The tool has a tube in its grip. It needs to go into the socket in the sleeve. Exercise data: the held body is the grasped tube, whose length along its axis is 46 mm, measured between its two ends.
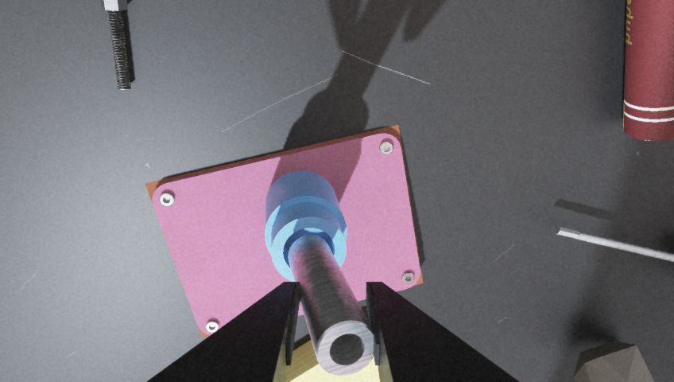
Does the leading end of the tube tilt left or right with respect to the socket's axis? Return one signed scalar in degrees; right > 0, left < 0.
-5
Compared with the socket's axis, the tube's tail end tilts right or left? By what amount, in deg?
Right, 5°
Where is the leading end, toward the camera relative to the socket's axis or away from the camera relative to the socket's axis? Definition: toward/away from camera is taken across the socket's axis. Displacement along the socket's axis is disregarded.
Toward
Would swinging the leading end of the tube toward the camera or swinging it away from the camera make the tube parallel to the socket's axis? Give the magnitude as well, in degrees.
Toward, 4°
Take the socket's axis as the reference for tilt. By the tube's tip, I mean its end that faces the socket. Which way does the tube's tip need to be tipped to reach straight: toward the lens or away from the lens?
Toward the lens, by 4°.
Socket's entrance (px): (309, 251)
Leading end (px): (309, 255)
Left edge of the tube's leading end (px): (288, 259)
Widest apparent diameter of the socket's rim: 52 px
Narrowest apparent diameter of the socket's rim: 46 px
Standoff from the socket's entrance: 5.1 mm
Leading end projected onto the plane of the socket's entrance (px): (307, 246)
